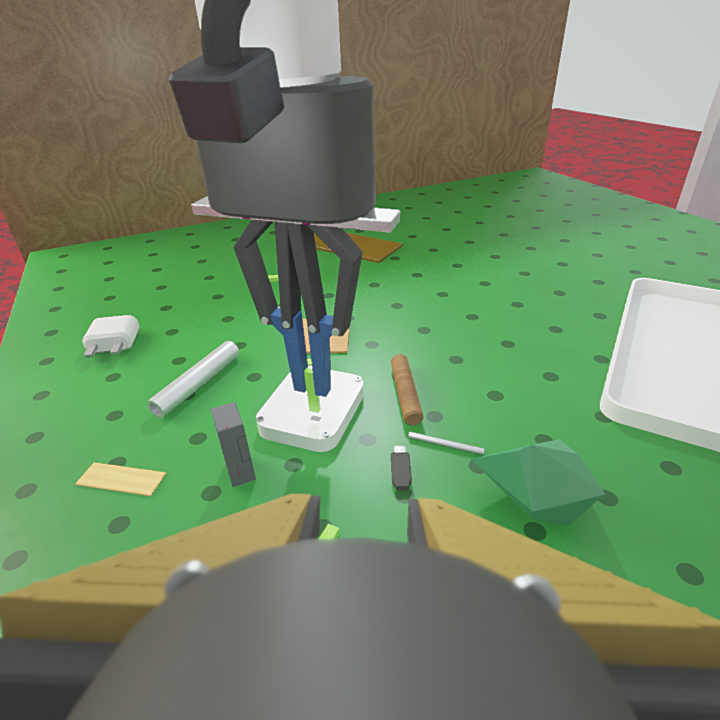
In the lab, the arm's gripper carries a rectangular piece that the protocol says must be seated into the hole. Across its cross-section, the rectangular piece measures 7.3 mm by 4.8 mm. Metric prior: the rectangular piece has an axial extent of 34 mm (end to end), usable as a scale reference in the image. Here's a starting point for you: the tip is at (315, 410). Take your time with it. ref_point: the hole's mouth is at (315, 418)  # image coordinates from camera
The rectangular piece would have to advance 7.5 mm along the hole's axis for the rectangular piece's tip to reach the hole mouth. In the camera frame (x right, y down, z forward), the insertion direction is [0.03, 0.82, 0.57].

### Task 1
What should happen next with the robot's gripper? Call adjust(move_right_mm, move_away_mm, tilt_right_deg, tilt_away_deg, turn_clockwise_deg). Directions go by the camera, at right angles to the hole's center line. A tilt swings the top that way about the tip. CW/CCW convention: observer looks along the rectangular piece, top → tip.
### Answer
adjust(-0.1, -0.2, 0, 0, 0)

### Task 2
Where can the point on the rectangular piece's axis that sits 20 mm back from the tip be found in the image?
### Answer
(312, 387)

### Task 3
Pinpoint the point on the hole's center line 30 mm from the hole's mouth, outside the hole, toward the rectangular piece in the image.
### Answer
(311, 385)

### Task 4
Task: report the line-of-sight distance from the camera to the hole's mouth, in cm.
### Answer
34.8 cm

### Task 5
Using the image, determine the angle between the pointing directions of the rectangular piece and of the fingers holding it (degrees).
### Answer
0

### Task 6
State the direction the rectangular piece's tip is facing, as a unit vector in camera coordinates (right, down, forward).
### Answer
[0.03, 0.82, 0.57]

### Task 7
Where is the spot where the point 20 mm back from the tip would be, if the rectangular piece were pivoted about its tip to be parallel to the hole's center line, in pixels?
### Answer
(312, 387)

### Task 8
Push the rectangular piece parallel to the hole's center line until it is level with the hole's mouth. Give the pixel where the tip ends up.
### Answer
(315, 418)

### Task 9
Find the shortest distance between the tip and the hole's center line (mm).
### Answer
0
